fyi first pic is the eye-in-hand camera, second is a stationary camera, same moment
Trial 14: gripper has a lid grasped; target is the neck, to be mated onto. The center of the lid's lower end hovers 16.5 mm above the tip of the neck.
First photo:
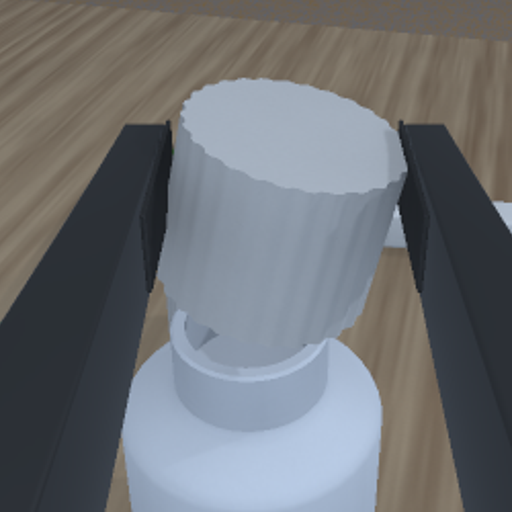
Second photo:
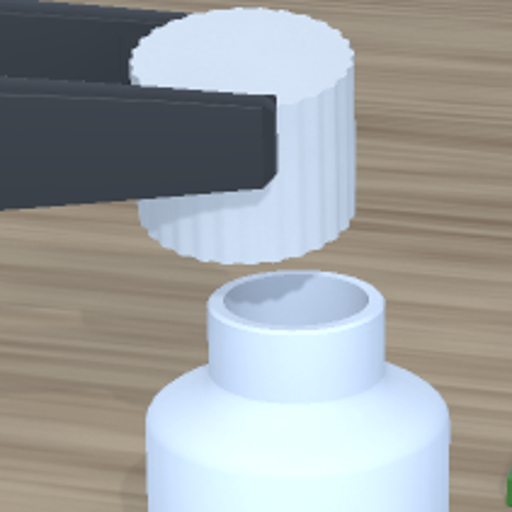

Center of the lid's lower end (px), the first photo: [261, 273]
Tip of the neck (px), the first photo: [249, 322]
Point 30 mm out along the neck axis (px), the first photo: [246, 178]
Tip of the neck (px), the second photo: [296, 299]
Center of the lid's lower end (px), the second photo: [247, 207]
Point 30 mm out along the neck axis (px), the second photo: [294, 121]
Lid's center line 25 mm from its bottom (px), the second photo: [242, 67]
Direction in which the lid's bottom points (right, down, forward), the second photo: [0.02, 0.88, 0.48]
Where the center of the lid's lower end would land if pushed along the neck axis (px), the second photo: [248, 304]
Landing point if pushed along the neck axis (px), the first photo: [263, 350]

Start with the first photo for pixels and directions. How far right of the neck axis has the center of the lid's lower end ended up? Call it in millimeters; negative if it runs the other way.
2

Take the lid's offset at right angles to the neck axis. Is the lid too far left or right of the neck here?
right

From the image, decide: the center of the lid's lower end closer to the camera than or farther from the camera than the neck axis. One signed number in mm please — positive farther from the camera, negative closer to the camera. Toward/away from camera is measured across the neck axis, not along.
-8

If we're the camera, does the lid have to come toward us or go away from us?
away from us

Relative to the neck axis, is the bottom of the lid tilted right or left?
Left

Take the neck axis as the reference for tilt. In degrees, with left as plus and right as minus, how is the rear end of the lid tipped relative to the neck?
-12°

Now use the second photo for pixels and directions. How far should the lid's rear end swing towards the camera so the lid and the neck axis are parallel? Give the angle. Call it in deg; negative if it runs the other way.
-12

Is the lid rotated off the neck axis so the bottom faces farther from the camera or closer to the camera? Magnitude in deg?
Farther, 12°
